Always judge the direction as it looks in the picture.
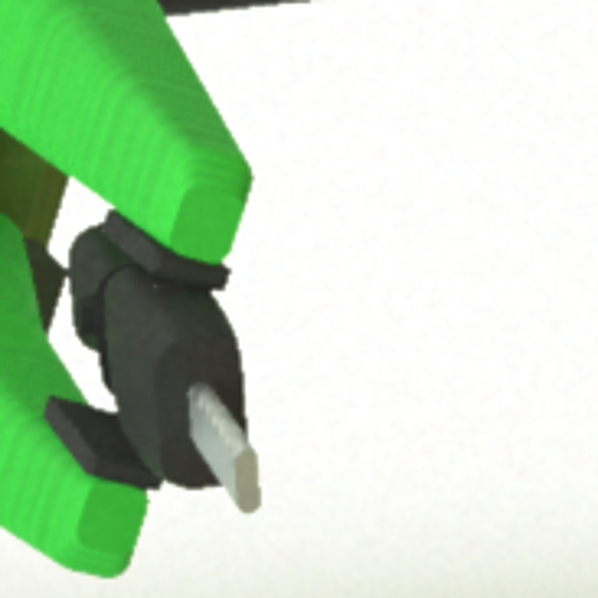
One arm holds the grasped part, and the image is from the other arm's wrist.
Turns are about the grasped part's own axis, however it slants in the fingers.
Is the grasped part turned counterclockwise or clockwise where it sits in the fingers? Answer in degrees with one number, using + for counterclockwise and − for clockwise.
23
